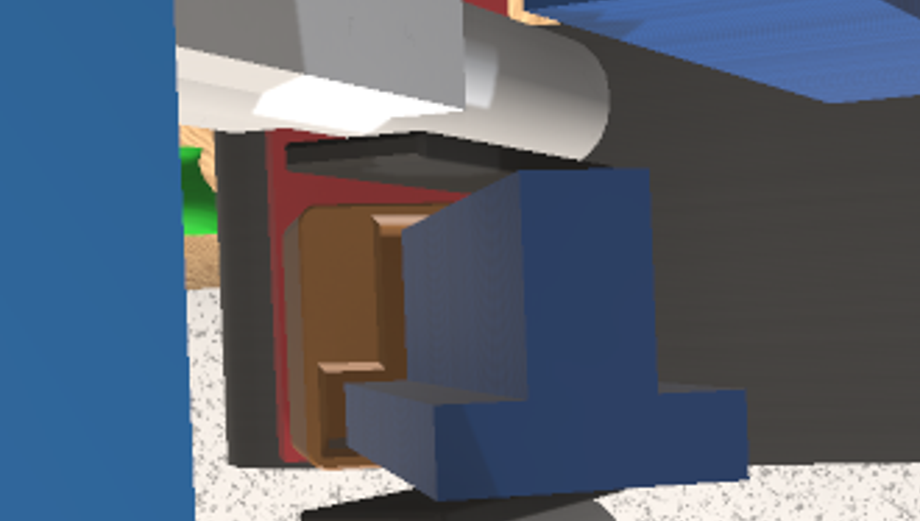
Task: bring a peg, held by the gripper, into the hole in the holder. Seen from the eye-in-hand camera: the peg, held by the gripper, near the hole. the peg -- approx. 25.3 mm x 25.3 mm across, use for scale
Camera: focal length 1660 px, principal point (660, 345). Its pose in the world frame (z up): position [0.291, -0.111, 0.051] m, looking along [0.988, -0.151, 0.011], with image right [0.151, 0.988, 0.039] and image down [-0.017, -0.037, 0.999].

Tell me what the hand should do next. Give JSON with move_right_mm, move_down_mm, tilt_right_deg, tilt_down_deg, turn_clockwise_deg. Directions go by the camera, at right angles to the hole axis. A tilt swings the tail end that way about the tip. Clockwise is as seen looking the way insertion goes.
{"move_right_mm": -0.3, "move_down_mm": -0.2, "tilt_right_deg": 0, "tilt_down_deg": 0, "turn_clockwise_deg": 0}

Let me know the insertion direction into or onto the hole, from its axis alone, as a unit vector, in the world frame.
[0.91, -0.42, 0.00]

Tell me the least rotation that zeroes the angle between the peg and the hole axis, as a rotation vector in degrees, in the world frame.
[0, 0, 0]

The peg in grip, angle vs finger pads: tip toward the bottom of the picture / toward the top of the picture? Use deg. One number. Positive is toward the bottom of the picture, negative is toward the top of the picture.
0
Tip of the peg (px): (449, 334)
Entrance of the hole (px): (436, 333)
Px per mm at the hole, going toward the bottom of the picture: 8.0
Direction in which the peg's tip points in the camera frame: [-0.28, 0.00, 0.96]
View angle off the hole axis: 9°

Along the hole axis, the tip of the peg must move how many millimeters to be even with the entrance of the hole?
Hard to tell when looking along the axis: roughly 0 to 13 mm. A side view would help.
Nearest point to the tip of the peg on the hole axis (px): (447, 332)
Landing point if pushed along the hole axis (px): (439, 334)
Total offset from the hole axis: 0 mm
